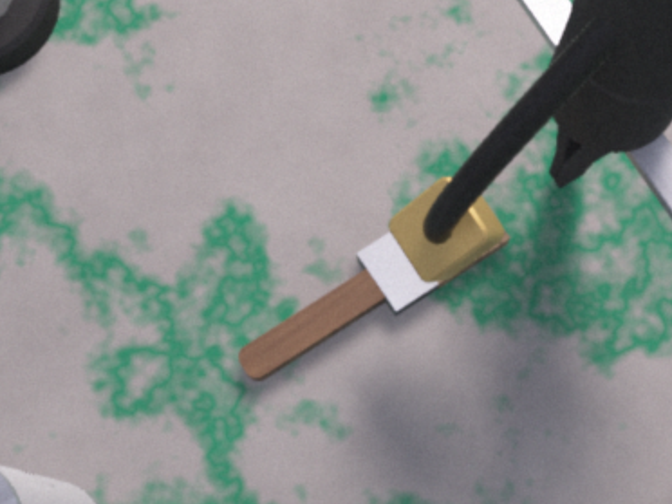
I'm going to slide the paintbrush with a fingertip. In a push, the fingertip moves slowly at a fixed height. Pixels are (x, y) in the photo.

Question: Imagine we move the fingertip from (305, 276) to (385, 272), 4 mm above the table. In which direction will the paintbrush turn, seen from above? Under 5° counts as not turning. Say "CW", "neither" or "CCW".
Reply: neither
